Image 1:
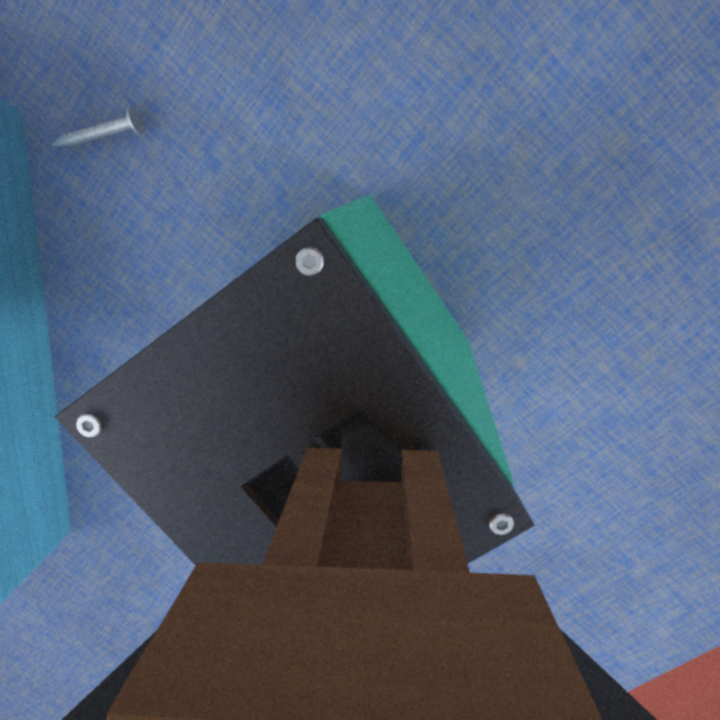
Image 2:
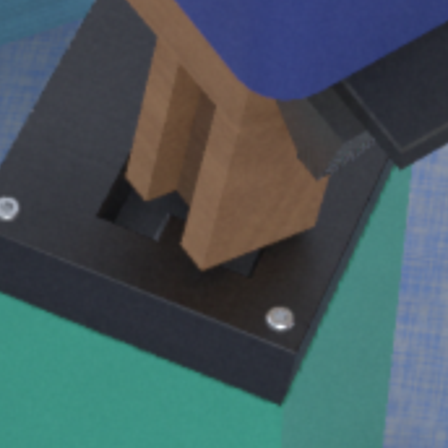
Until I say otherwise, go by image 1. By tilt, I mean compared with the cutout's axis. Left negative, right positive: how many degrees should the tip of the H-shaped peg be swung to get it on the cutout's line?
-3°

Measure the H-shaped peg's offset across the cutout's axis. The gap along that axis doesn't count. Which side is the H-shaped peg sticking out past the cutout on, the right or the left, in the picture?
right

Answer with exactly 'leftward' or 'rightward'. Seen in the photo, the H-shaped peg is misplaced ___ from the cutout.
rightward

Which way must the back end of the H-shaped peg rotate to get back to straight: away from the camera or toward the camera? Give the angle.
Away from the camera, 4°

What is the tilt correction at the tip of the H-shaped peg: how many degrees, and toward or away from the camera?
4° toward the camera

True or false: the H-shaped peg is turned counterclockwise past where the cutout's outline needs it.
False

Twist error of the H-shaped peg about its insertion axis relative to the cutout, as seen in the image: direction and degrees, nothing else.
clockwise 35°

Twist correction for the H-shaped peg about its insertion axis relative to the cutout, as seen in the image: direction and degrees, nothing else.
counterclockwise 35°
